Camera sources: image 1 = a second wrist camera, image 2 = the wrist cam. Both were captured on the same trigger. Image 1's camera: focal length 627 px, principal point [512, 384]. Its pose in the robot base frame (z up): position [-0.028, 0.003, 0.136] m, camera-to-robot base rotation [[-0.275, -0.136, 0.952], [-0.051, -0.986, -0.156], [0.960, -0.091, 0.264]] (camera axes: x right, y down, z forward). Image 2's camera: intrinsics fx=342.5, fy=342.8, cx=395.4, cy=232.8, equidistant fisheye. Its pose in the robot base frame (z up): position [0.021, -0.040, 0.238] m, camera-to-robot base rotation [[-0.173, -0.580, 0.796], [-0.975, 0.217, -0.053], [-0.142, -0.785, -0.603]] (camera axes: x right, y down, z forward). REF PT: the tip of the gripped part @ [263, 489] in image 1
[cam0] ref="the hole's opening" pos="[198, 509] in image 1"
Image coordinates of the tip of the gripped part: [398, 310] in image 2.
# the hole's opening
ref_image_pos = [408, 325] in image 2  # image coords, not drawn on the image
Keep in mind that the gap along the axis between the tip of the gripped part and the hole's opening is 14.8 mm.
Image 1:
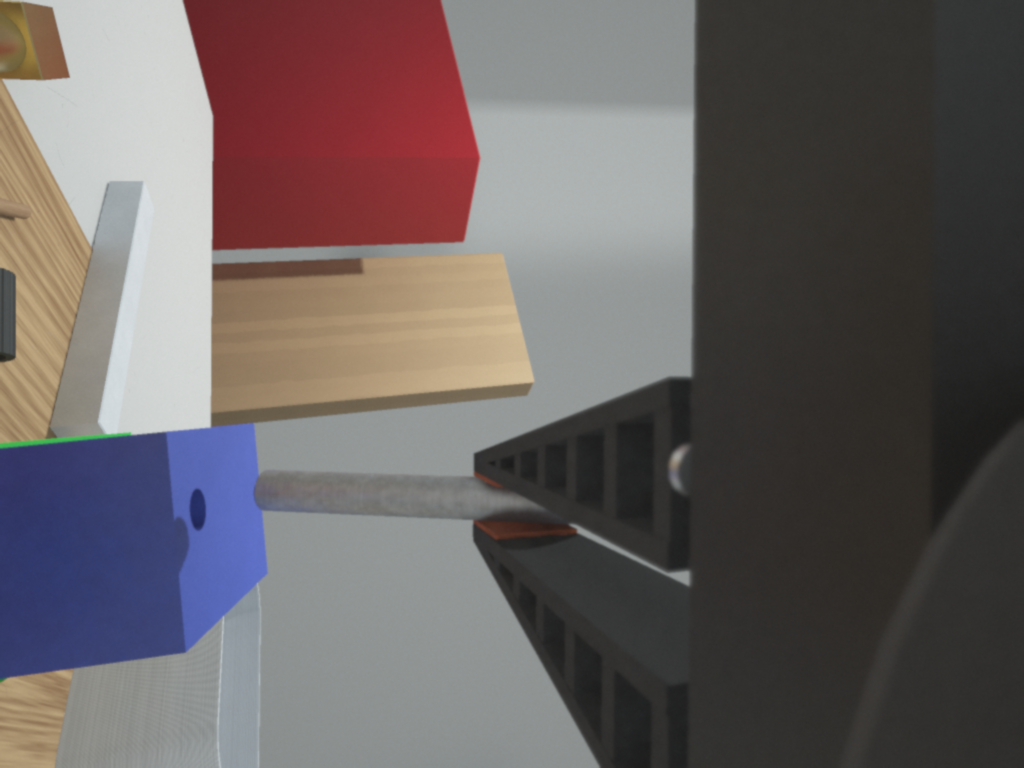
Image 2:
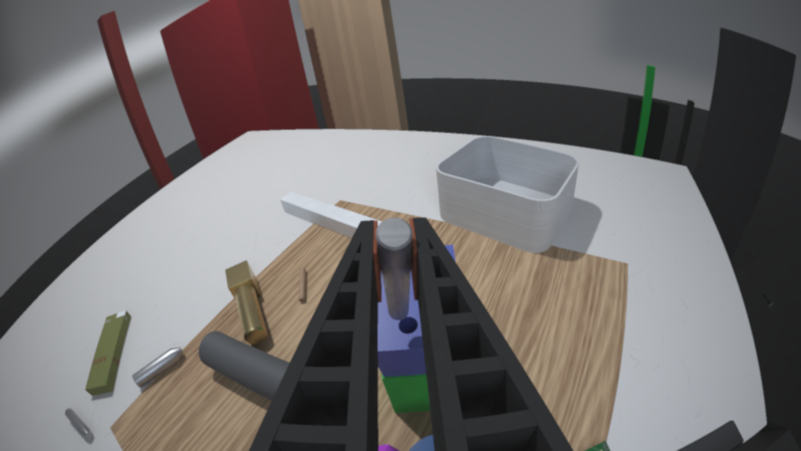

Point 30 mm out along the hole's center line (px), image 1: [331, 494]
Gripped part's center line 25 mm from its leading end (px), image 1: [365, 493]
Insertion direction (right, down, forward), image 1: [-0.99, 0.10, -0.12]
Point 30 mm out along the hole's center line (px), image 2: [400, 291]
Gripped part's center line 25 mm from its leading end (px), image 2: [397, 293]
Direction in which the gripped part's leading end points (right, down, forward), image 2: [0.02, 0.47, 0.88]
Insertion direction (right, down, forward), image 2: [0.14, 0.69, 0.71]
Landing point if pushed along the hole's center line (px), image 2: [402, 325]
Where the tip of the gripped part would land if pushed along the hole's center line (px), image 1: [196, 497]
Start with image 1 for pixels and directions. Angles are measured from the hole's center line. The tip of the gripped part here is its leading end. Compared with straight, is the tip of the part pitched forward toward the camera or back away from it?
The tip is pitched back away from the camera.
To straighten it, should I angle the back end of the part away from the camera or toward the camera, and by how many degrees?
Away from the camera, 15.1 degrees
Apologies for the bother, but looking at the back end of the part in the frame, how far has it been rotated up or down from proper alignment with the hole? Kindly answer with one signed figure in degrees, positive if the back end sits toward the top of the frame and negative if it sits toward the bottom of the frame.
-8.1°
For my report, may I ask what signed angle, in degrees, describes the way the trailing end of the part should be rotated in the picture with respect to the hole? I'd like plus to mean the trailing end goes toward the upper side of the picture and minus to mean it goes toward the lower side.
+8.1°
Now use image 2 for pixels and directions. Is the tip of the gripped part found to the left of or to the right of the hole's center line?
Left
